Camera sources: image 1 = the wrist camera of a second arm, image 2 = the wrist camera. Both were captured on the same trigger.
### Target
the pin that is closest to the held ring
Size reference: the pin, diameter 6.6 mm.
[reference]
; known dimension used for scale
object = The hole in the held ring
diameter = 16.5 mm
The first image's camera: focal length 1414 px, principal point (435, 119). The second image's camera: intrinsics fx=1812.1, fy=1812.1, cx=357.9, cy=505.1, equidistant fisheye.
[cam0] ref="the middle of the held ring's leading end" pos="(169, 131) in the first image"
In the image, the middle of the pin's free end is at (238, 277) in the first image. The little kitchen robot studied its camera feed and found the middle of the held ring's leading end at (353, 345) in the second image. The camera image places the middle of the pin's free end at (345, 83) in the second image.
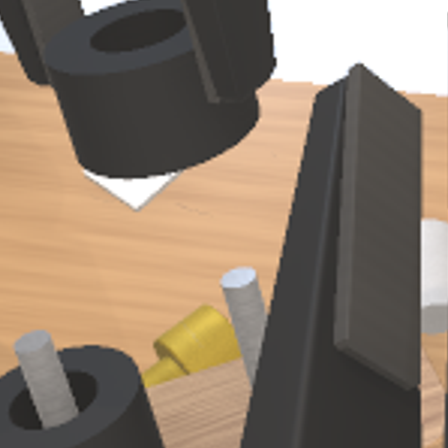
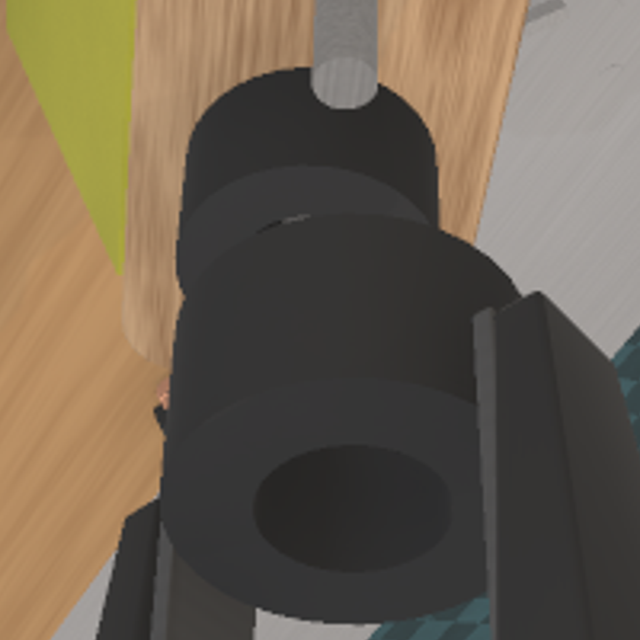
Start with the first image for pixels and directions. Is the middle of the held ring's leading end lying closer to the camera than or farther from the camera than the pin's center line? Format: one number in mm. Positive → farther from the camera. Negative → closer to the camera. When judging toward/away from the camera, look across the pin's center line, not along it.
-1.5

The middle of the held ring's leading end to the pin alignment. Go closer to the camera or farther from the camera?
Farther

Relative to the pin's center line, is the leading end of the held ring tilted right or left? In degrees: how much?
0°
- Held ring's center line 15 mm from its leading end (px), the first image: (145, 52)
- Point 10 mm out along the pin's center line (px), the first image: (224, 231)
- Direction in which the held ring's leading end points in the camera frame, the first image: [0.17, 0.88, 0.45]
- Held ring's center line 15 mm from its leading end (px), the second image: (353, 474)
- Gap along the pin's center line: 32.3 mm
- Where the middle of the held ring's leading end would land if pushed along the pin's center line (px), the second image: (354, 119)
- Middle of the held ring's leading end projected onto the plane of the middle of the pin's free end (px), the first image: (215, 289)

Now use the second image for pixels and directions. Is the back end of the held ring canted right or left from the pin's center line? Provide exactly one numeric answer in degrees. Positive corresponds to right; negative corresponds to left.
0
